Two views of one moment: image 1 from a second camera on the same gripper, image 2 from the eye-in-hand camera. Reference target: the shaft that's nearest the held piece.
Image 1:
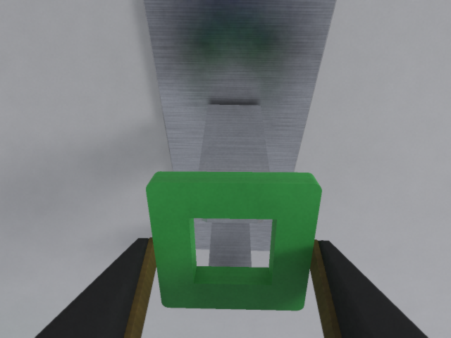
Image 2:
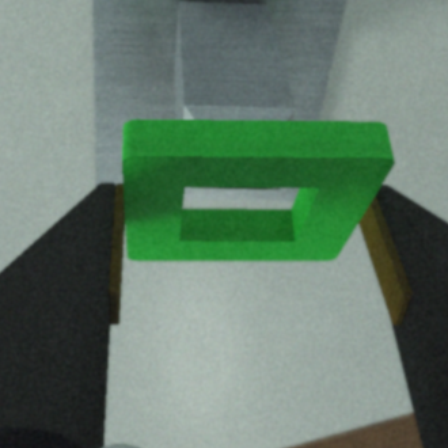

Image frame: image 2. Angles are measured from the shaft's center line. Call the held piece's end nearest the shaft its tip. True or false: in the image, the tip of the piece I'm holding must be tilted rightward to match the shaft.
False
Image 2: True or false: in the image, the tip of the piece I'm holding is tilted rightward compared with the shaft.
True
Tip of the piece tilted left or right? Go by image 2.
Right
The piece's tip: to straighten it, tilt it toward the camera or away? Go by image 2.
Away, by 19°.
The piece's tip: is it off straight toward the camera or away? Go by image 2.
Toward, by 19°.
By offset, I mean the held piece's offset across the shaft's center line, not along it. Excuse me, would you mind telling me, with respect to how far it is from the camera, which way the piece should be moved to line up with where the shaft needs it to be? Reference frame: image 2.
Farther from the camera
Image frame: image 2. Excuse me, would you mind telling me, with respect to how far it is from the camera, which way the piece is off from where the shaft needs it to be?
Too near the camera
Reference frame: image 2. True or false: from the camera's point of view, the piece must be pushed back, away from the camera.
True
